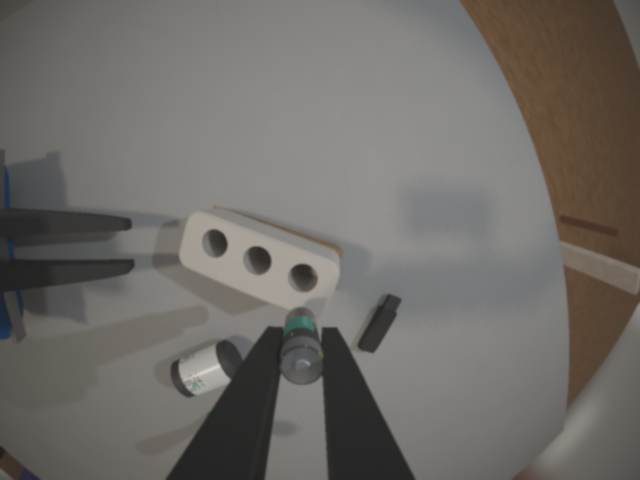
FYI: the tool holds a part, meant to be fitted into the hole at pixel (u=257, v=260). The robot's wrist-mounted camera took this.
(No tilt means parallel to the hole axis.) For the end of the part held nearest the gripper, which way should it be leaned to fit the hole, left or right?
left
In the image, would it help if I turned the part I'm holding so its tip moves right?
Yes
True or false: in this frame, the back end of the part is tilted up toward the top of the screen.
True
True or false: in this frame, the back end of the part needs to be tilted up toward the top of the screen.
False
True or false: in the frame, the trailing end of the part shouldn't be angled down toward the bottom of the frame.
False
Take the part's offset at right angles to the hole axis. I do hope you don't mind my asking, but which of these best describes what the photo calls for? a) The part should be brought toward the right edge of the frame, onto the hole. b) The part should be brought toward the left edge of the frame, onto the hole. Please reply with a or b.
b
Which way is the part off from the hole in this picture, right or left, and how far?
Right, 24 mm
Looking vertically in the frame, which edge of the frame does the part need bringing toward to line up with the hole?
The top edge
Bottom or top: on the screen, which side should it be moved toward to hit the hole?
top
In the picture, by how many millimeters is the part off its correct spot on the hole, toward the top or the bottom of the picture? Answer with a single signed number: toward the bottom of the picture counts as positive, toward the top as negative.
+25 mm
